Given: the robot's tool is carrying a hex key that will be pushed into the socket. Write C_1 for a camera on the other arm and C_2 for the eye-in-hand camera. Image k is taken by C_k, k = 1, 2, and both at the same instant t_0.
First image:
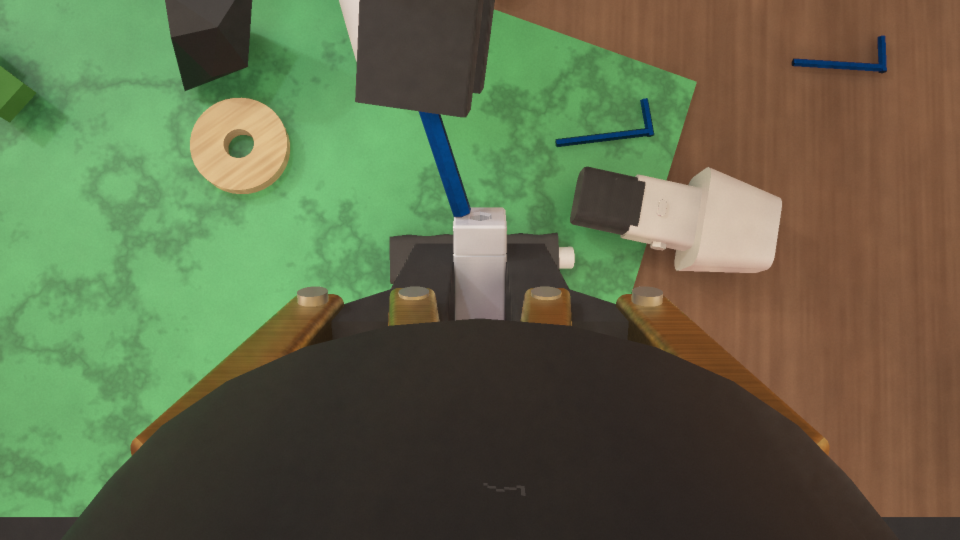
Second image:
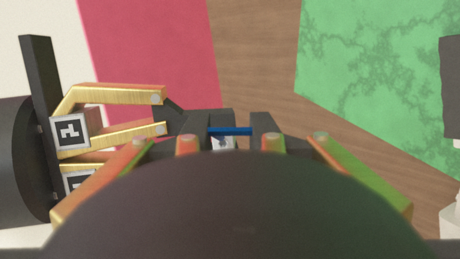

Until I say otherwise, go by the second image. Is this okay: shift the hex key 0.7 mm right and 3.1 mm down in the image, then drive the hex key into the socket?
Not yet. Tilt the hex key's tail end 16.9° down in the image, pivoting on its leading end. Turn it 5.3° counterclockwise, as seen from its tail end. Then make that move, and guide it straight in.
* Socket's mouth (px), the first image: x=479, y=216
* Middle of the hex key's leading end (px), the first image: x=462, y=214
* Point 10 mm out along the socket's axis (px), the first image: x=479, y=163
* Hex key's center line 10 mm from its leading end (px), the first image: x=445, y=162
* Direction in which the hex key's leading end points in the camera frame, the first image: [0.29, 0.88, 0.38]
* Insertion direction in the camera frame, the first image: [0.00, 0.91, 0.42]
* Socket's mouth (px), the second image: x=222, y=143
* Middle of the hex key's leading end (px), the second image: x=221, y=137
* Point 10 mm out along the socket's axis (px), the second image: x=221, y=149
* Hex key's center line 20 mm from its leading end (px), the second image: x=217, y=135
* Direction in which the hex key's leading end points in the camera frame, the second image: [0.05, 0.07, 1.00]
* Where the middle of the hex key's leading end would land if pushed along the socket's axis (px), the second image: x=221, y=137
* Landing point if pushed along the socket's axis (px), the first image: x=462, y=217

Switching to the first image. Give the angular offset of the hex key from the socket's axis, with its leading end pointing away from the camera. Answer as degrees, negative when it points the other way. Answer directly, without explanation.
-1.9
